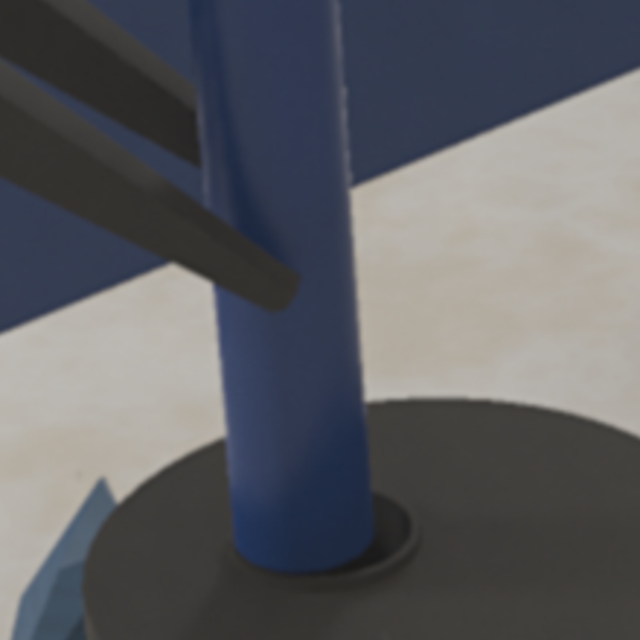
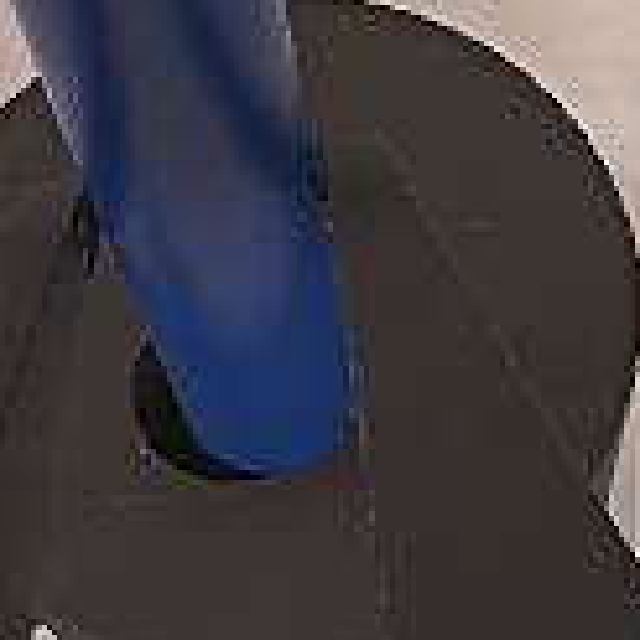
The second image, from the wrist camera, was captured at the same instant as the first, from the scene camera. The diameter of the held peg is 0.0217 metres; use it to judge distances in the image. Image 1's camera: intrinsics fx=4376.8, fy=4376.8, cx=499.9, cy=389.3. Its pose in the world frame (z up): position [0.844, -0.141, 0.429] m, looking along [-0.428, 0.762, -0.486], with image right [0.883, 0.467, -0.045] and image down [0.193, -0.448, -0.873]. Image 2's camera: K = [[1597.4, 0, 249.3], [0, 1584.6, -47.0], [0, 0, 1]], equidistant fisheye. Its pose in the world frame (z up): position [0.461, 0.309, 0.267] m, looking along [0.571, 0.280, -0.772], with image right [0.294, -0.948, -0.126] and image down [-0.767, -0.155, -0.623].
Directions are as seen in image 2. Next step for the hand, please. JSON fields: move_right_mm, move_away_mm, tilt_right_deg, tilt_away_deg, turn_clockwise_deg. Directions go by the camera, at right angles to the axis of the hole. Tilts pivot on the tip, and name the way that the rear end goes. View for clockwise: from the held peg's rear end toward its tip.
{"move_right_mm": -3.5, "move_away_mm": 3.3, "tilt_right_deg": 0, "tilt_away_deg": 0, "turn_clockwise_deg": 0}
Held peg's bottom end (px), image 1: (305, 543)
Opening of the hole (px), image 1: (324, 530)
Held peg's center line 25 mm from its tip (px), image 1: (294, 403)
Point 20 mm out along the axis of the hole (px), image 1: (316, 419)
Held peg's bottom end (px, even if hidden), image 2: (269, 397)
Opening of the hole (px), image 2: (236, 384)
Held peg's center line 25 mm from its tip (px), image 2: (244, 313)
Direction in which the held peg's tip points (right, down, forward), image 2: [0.13, 0.62, 0.77]
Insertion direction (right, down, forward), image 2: [0.13, 0.62, 0.77]
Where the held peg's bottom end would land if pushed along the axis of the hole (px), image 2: (269, 397)
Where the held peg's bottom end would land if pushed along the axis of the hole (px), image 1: (305, 544)
